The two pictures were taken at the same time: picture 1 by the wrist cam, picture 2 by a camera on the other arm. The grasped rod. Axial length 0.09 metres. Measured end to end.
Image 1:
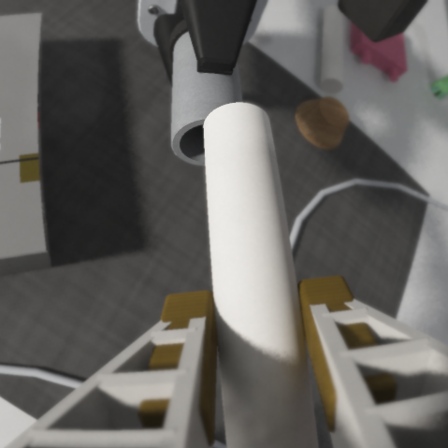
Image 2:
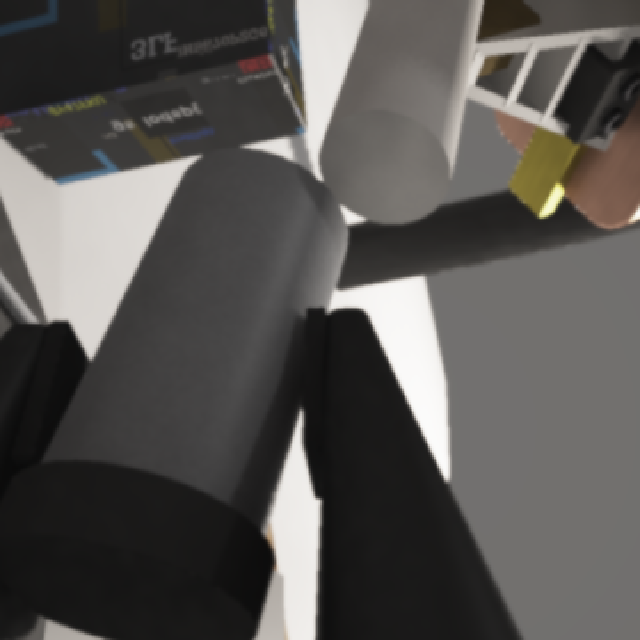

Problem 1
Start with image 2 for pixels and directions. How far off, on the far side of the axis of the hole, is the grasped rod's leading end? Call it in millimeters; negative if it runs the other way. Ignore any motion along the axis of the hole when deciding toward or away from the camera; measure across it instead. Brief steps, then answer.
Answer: Image 2: tip at (384, 171), hole at (263, 220)
Image 1: tip at (236, 126), hole at (209, 143)
Let g be the gap along the axis, d the offset away from image 2's camera, and s the offset to the right in image 2
s ≈ 11.6 mm
In image 2 it looks 10.7 mm out along the axis: 0.69 g - 0.72 d + 0.06 s = 10.7
In image 1 it looks 6.7 mm across the axis (right is positive): -0.99 d - 0.15 s = 6.7
Solving: g = 5.6 mm, d = -8.5 mm
=> -8.5
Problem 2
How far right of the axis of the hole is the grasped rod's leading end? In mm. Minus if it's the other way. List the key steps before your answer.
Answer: Tip at (384, 171), hole at (263, 220)
Gap along the axis ≈ 5.7 mm
Pushed straight in, it lands at (376, 202)
Its miss has a component of 101.9 px right
Scale that way ≈ 8.76 px/mm
Offset = 101.9 / 8.76 = 11.6 mm
=> 11.6
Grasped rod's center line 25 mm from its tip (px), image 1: (247, 216)
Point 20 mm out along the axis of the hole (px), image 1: (213, 206)
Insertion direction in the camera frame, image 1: [-0.10, -0.92, 0.37]
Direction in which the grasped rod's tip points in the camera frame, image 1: [-0.10, -0.92, 0.37]
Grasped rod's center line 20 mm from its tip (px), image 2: (408, 75)
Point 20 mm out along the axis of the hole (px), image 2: (300, 121)
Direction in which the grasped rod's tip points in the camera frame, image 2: [-0.16, 0.81, -0.57]
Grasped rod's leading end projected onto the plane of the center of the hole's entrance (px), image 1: (234, 109)
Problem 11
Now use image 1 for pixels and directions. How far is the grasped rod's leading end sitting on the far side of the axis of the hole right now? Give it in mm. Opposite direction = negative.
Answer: -12.5
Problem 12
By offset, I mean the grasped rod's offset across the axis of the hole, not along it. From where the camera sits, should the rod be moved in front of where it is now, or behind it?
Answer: behind
